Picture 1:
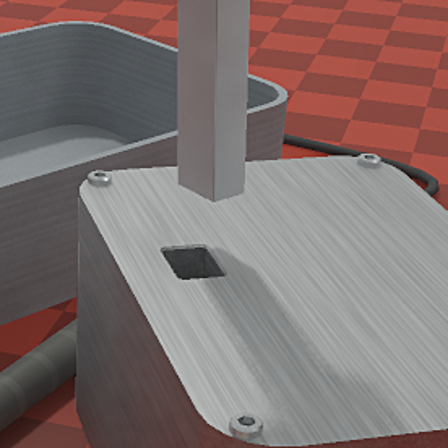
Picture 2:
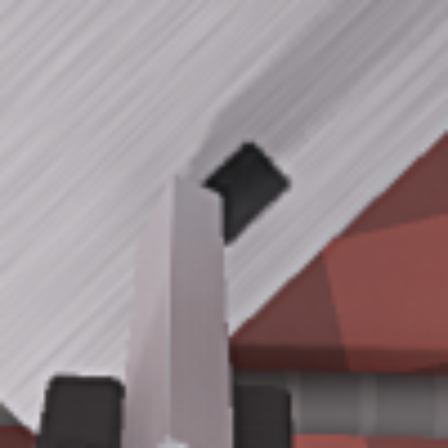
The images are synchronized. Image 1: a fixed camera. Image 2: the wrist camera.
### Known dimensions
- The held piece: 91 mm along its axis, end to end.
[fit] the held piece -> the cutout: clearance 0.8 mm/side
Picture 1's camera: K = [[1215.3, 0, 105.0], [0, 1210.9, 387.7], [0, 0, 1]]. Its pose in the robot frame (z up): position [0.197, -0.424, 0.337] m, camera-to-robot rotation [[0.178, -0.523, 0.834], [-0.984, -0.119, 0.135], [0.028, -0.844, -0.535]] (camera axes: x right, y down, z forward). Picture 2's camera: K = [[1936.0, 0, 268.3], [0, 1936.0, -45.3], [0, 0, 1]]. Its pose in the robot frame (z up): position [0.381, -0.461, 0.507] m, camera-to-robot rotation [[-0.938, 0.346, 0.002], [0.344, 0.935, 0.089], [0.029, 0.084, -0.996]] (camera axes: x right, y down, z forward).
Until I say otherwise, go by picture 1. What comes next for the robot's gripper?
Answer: Swing the held piece's rear end 4° right, pivoting on its tip. Twist it 19° clockwise, as seen from its rear end. Shift the held piece 2.2 mm left and 7.9 mm closer to the camera. Then guide it straight in.

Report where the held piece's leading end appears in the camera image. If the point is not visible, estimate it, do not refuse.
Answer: (210, 189)

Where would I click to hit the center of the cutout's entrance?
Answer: (193, 261)

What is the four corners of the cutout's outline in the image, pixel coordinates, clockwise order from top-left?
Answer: (160, 248), (205, 244), (226, 275), (180, 278)

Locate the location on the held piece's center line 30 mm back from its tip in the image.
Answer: (213, 25)

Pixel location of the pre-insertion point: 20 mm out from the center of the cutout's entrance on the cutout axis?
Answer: (200, 158)

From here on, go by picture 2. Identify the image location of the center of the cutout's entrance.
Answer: (238, 193)

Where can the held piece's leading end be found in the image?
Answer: (179, 219)

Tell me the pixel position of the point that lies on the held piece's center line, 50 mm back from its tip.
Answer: (176, 348)

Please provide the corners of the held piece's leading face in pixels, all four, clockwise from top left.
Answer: (174, 172), (221, 195), (184, 266), (137, 244)

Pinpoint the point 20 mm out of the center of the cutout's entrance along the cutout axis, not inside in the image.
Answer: (240, 224)

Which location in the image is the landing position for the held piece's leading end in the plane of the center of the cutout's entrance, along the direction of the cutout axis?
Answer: (180, 202)

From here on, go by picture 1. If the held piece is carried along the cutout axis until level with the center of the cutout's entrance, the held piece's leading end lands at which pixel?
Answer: (206, 243)

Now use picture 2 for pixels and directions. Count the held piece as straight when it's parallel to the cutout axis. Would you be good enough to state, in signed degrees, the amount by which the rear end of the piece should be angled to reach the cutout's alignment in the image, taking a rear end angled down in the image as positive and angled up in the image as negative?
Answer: -4°
